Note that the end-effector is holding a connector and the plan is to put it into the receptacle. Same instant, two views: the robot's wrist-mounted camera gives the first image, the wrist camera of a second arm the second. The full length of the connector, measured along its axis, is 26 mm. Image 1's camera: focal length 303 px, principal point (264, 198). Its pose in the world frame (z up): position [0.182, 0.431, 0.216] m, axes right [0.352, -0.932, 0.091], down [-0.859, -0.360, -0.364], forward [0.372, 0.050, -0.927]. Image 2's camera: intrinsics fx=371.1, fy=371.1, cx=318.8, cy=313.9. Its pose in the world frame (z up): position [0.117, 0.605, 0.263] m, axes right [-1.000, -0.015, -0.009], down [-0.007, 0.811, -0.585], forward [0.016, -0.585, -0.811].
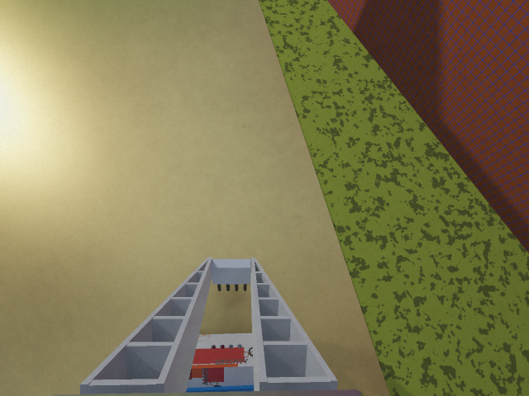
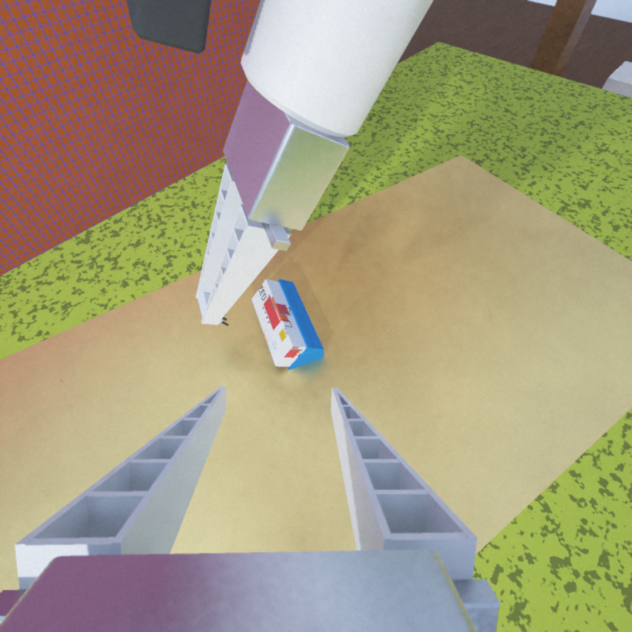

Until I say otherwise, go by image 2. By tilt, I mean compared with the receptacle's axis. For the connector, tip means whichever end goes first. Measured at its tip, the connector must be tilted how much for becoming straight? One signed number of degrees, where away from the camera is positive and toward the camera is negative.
-19°

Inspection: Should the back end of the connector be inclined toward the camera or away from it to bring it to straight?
The back end should be inclined 19° away from the camera.

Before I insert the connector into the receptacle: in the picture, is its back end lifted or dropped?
Lifted

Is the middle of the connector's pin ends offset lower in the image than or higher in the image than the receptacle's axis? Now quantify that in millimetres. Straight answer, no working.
6.8 mm lower

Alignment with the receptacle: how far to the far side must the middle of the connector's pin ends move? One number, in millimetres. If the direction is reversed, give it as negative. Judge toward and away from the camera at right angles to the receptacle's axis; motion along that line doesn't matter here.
-10.7
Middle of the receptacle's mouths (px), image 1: (227, 346)
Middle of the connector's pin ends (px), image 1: (232, 289)
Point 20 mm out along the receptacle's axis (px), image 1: (227, 317)
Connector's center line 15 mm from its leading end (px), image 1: (231, 275)
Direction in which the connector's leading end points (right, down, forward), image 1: [-0.05, 0.75, 0.66]
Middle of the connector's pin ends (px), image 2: (225, 317)
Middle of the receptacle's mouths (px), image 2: (265, 314)
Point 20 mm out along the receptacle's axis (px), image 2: (244, 311)
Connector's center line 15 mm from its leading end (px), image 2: (212, 310)
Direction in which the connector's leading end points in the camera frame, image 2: [0.43, 0.36, 0.83]
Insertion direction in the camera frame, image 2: [0.74, 0.12, 0.66]
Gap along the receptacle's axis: 29.8 mm
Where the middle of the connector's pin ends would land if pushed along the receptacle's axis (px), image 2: (257, 321)
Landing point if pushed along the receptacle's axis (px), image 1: (232, 331)

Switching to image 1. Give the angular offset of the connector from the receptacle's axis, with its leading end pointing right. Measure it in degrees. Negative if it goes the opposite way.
2
